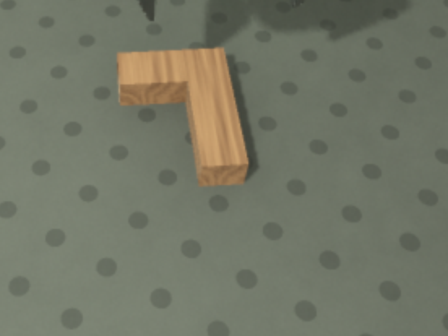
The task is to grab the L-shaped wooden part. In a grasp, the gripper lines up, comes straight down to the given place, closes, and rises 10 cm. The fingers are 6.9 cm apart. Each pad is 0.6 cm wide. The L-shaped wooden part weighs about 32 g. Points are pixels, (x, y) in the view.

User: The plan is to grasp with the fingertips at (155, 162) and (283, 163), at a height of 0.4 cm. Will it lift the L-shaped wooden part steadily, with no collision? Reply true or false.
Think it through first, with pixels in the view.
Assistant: Way in: clear.
The fingers overlap it by 1.5 cm from their tips.
Width at the pads: 2.4 cm
Once gripped, the pads press on it about 5° from head-on.
Weight: about 32 g
Center of mass: (191, 102), 3.9 cm horizontally from the middle of where it's gripped
The pads can hold that.
Answer: true
